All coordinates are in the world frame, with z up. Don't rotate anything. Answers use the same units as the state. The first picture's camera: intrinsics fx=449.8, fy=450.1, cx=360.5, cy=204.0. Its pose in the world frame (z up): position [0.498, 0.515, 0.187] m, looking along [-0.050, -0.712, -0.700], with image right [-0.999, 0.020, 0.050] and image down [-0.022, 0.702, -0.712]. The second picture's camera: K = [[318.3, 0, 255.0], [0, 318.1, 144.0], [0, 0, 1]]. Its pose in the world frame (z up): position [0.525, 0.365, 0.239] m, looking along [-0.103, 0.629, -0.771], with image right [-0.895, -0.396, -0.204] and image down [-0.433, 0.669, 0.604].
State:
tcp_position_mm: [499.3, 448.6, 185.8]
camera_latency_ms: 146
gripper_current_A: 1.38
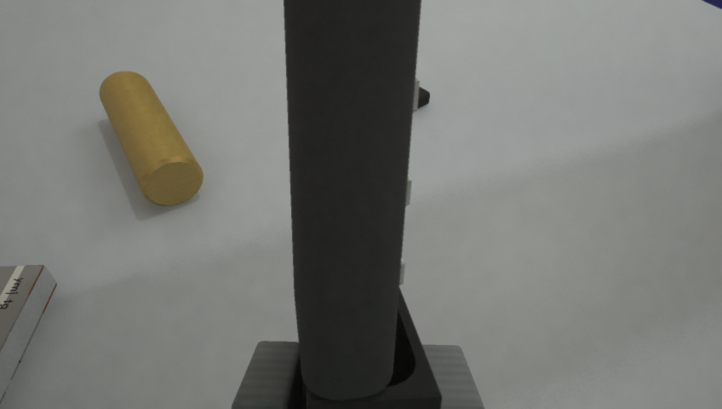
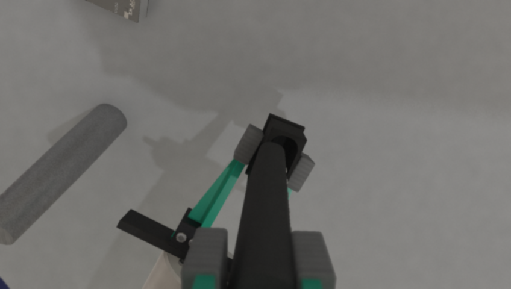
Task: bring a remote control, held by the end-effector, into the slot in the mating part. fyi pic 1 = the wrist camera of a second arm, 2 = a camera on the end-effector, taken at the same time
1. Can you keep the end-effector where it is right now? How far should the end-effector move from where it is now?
[0.0, 0.0, 0.0]
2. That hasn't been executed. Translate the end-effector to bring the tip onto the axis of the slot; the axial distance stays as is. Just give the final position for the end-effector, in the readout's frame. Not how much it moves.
[495.3, 444.9, 184.1]
